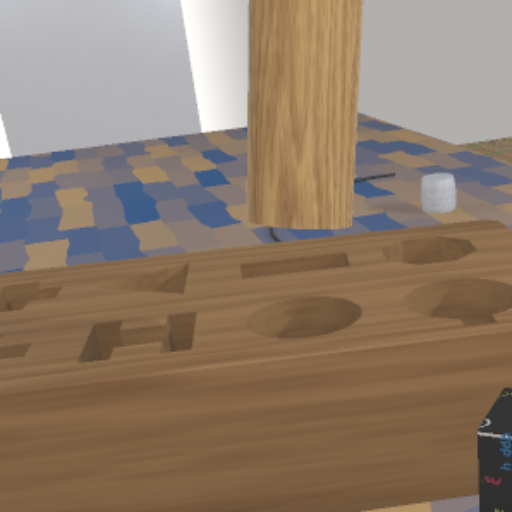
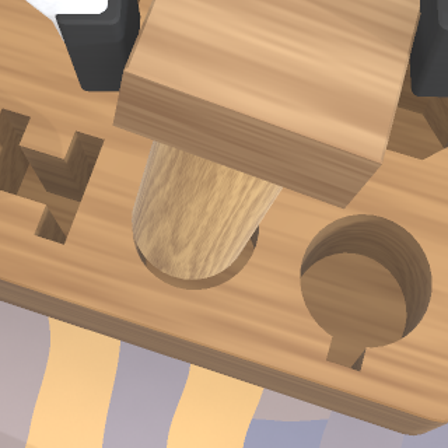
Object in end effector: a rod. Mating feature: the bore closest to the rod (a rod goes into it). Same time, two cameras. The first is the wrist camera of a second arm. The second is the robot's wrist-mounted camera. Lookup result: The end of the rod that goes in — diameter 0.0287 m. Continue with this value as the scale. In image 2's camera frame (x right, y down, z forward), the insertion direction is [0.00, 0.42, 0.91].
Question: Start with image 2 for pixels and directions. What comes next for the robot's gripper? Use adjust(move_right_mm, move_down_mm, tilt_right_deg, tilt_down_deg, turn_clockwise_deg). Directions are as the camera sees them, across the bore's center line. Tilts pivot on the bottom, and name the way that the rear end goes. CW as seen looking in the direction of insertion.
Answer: adjust(0.1, -6.0, -10, 3, 0)
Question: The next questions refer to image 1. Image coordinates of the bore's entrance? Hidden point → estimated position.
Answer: [304, 316]
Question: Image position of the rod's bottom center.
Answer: [299, 221]
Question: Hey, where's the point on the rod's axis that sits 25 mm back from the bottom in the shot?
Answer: [302, 125]
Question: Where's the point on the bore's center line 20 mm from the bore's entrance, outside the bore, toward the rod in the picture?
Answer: [296, 250]
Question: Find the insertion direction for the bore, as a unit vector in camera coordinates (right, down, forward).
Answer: [0.07, 0.89, 0.45]
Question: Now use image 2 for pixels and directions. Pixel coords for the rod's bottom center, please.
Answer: [190, 221]
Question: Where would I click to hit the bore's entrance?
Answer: [195, 225]
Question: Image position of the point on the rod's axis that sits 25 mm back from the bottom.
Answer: [206, 187]
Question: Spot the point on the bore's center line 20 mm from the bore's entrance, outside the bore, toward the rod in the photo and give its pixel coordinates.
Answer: [192, 206]
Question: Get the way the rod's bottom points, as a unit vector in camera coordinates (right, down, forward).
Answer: [-0.18, 0.46, 0.87]
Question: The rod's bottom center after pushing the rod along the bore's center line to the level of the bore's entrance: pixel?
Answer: [195, 248]
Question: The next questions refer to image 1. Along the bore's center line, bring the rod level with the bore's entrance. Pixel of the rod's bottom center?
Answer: [311, 322]
